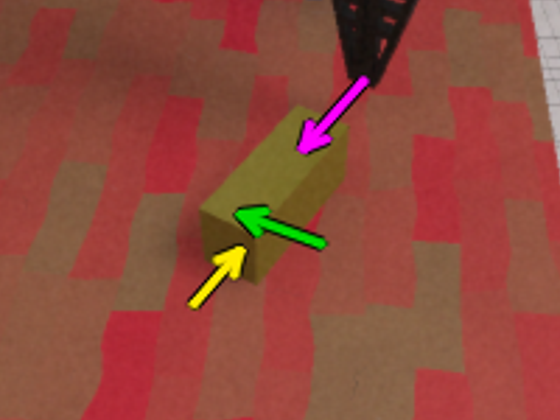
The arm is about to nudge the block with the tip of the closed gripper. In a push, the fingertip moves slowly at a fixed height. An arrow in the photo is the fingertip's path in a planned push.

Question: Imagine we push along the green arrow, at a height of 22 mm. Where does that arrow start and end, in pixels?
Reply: From [321, 243] to [240, 214]

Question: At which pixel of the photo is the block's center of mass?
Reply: [277, 192]

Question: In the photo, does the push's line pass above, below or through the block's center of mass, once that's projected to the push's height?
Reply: Below it

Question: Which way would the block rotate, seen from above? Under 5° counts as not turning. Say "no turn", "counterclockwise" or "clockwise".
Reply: clockwise
